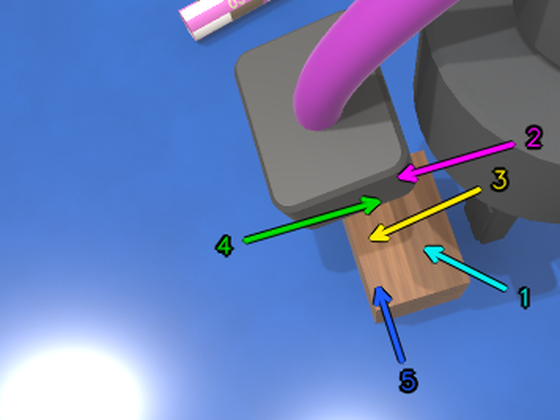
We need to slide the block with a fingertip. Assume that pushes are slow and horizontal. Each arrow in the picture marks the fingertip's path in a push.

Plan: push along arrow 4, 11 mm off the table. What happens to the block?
It slides, and turns clockwise by about 30° (seen from above).
